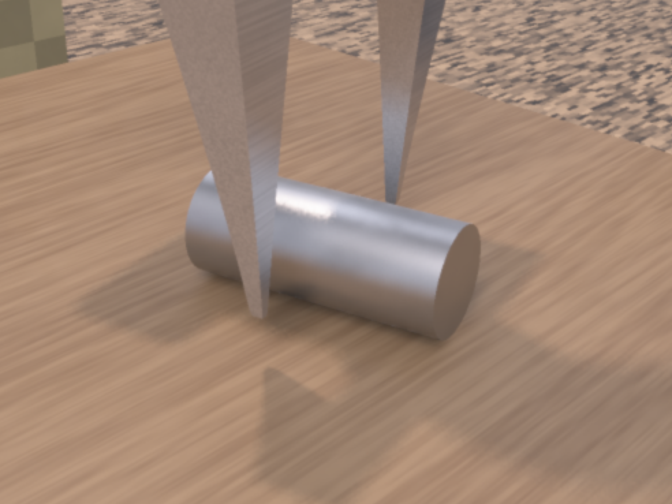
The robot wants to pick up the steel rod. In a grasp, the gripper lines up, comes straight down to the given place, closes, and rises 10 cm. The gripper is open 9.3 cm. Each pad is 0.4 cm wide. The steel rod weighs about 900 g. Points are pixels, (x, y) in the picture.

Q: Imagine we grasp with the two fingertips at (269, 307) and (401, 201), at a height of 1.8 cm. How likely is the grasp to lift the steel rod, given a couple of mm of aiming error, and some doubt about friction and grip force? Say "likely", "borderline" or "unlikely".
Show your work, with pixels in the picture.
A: Way in: clear.
The fingers overlap it by 2.1 cm from their tips.
Width at the pads: 3.9 cm
Once gripped, the pads press on it head-on.
Weight: about 900 g
Center of mass: (331, 248), 0.3 cm horizontally from the middle of where it's gripped
The pads can hold that.
Answer: likely
